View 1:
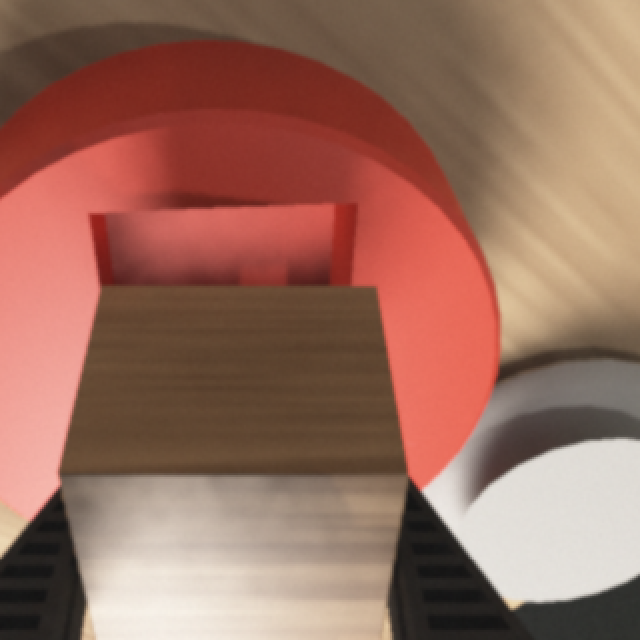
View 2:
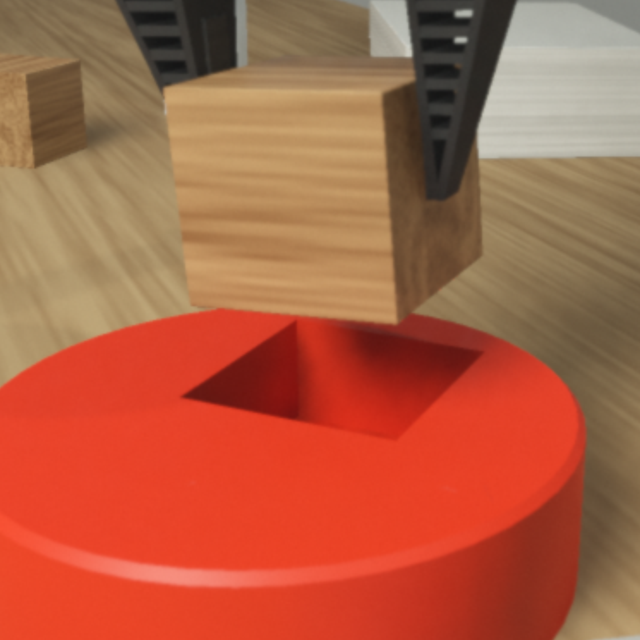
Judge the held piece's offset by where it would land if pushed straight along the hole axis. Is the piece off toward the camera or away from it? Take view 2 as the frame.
toward

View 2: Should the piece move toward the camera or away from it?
away

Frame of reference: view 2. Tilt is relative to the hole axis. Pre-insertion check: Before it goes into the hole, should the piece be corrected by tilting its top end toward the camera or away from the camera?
Its top end should be tilted 2° toward the camera.

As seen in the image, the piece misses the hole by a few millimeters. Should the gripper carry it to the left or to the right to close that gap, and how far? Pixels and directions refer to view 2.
To the left, 0.8 mm

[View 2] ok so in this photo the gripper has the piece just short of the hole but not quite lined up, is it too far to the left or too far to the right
too far to the right

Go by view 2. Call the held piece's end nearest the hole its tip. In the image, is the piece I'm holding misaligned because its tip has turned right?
Yes

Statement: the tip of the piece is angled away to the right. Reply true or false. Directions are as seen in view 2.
true

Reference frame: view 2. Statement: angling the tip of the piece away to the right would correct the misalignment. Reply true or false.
false
